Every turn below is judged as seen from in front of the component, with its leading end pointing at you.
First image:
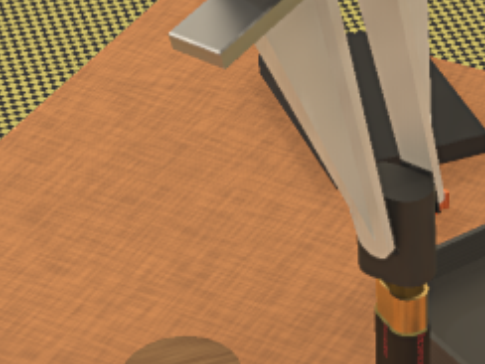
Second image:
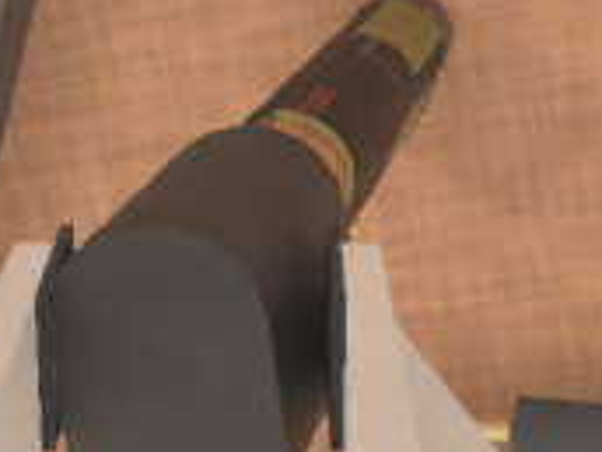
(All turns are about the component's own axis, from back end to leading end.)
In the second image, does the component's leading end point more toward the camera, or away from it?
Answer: away

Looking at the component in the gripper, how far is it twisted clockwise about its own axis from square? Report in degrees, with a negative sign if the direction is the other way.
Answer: 8.2

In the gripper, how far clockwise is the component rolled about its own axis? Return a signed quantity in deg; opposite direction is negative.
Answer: 8.2
